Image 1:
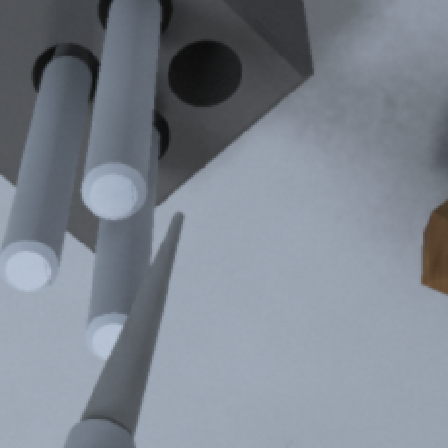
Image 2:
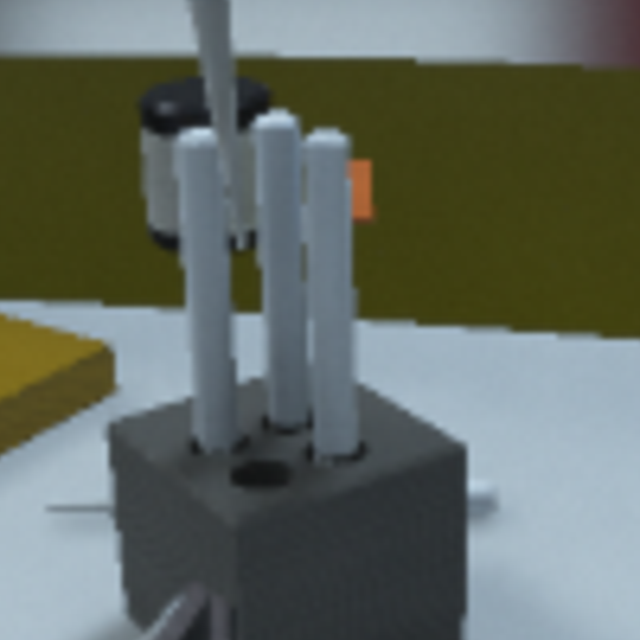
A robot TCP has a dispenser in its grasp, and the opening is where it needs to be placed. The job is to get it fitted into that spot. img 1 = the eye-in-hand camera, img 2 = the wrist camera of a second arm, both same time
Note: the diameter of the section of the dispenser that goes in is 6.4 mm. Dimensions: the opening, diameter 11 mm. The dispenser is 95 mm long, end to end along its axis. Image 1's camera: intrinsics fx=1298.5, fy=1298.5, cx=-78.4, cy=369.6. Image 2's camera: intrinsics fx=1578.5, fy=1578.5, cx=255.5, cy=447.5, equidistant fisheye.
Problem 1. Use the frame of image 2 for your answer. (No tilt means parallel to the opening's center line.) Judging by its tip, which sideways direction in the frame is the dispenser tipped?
Right

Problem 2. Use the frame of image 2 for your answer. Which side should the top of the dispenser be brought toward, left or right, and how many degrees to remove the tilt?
Right, 4°

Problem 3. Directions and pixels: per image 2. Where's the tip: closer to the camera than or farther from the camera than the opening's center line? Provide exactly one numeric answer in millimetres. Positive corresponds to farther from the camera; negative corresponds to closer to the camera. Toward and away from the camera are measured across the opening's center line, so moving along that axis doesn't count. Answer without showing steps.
3.4

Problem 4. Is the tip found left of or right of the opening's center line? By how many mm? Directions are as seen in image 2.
1.2 mm left

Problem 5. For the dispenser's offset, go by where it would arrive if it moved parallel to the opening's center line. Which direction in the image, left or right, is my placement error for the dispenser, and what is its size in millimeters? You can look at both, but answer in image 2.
Left, 1.2 mm

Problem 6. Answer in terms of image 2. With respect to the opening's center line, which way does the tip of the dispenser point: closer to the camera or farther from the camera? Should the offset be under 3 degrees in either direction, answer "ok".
closer

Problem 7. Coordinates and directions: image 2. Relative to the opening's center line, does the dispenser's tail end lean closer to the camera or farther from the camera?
farther
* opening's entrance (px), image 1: (204, 74)
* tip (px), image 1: (179, 215)
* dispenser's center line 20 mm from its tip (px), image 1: (144, 317)
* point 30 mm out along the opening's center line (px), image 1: (203, 169)
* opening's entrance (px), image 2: (262, 474)
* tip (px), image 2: (242, 249)
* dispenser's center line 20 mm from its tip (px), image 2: (225, 123)
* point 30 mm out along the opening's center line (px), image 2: (253, 307)
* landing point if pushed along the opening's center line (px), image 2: (254, 465)
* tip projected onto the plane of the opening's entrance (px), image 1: (184, 87)

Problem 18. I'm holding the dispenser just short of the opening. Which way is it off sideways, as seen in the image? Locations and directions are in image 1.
Left.

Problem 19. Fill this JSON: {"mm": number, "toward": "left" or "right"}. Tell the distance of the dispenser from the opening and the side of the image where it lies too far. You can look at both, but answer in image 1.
{"mm": 3.0, "toward": "left"}
